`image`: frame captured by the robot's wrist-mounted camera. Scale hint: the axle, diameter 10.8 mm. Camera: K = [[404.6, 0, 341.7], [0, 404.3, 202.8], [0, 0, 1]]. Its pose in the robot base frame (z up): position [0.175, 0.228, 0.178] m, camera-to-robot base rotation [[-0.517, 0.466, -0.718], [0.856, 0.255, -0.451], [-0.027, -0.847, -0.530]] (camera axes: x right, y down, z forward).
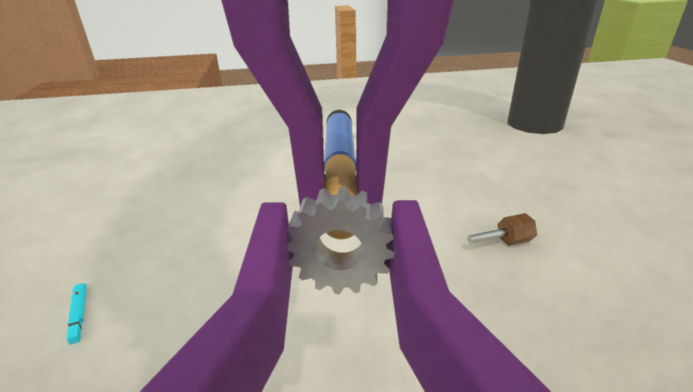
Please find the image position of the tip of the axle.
(341, 224)
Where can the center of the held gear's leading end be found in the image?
(341, 233)
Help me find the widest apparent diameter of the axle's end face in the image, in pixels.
33 px
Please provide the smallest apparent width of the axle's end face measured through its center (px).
28 px
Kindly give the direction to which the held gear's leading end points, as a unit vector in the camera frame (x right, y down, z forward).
[0.08, -0.46, 0.88]
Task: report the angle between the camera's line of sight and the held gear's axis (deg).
32 deg
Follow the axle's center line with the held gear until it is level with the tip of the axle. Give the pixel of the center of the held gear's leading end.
(341, 229)
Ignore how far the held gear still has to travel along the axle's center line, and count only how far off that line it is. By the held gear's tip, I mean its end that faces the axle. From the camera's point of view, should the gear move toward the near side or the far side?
Toward the near side.
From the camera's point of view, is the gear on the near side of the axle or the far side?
The far side.
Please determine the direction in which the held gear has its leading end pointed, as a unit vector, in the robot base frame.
[-0.89, -0.45, -0.08]
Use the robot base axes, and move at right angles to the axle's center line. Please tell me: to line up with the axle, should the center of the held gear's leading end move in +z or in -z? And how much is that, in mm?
+z, 1.5 mm
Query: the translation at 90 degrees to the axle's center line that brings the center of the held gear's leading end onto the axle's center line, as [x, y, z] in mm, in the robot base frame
[-0.1, -0.1, 1.5]
